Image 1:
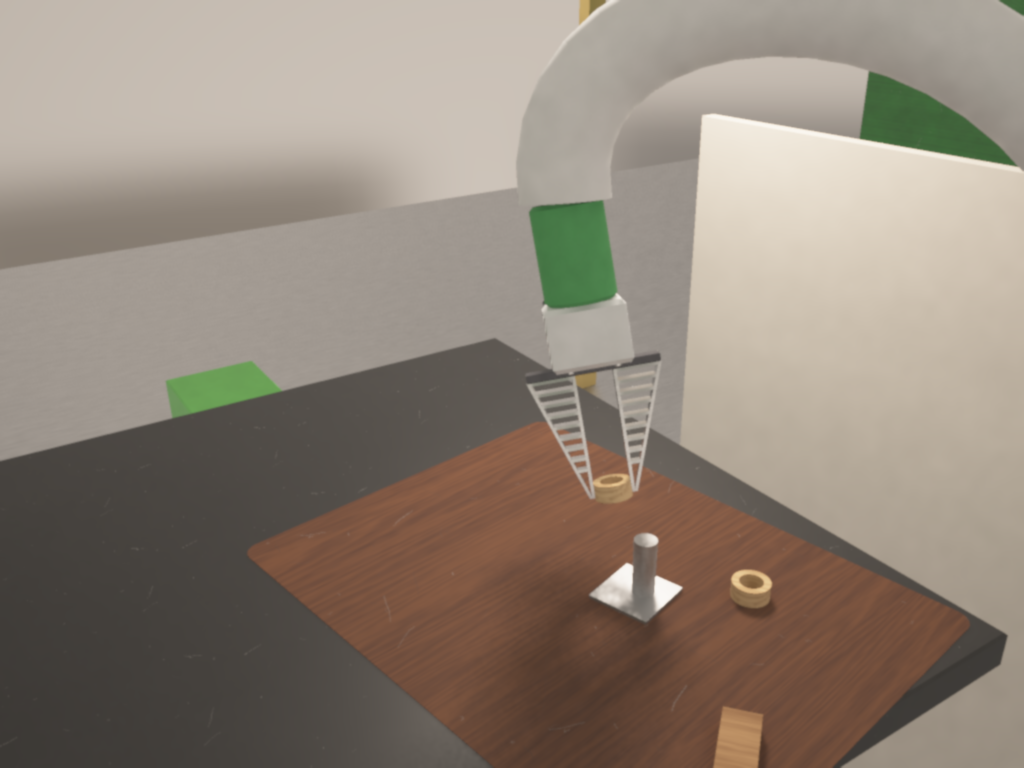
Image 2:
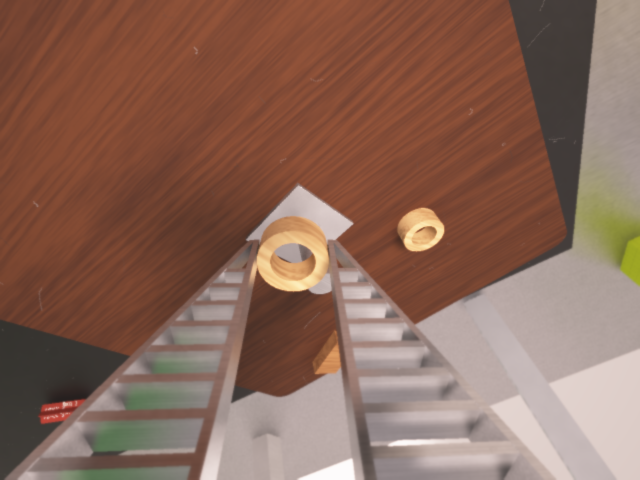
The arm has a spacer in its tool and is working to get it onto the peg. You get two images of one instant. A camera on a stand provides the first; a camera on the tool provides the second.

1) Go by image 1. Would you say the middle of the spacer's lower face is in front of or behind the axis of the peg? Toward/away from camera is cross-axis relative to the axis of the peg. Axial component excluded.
Behind
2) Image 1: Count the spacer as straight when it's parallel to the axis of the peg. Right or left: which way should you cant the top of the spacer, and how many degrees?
Right, 11 degrees
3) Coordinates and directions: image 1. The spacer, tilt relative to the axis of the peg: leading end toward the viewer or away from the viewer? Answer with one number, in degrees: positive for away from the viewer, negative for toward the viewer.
-11
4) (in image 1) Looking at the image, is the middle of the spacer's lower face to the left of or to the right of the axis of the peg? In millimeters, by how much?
Left, 24.2 mm
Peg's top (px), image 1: [645, 540]
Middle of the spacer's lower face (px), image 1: [614, 496]
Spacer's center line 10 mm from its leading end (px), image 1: [612, 484]
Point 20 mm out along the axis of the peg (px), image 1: [647, 516]
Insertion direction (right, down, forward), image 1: [0.01, 0.91, 0.41]
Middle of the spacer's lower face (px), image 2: [293, 245]
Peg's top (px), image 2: [323, 284]
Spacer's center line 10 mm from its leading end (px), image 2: [293, 258]
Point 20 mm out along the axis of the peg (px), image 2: [331, 314]
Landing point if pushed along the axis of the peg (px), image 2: [290, 228]
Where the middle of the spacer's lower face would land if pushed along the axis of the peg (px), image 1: [613, 509]
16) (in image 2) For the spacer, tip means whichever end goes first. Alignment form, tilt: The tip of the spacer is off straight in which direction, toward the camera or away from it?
The tip is off straight by 14° away from the camera.
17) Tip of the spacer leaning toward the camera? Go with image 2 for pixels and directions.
No
